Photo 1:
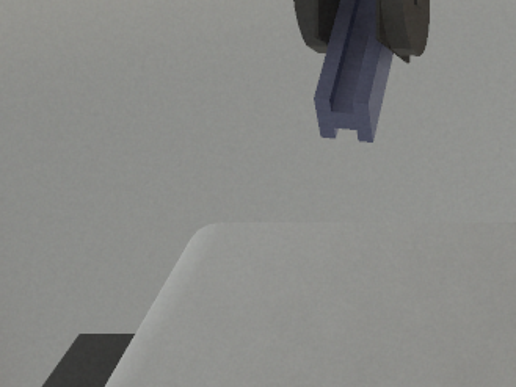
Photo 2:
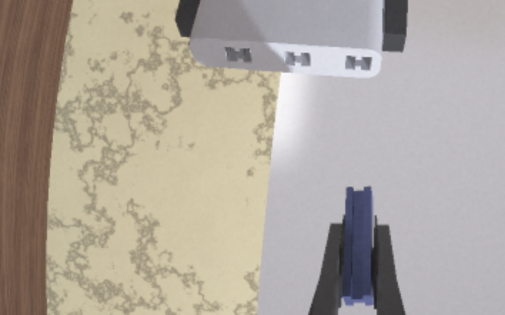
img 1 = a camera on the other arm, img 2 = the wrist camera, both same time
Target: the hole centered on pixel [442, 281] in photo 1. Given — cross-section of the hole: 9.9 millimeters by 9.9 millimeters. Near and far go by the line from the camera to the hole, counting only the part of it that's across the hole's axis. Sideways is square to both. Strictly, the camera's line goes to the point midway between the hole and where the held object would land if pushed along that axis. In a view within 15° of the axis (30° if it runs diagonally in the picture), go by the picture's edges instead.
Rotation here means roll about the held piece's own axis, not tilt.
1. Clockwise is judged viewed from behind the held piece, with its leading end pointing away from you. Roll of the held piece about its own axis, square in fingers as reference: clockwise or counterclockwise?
counterclockwise
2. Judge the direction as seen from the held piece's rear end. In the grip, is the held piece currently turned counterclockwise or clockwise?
counterclockwise
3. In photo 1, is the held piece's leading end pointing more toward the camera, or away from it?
toward
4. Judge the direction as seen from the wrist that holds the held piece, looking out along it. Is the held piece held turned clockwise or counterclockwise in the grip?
counterclockwise
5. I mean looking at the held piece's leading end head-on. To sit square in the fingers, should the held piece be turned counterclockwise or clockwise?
counterclockwise
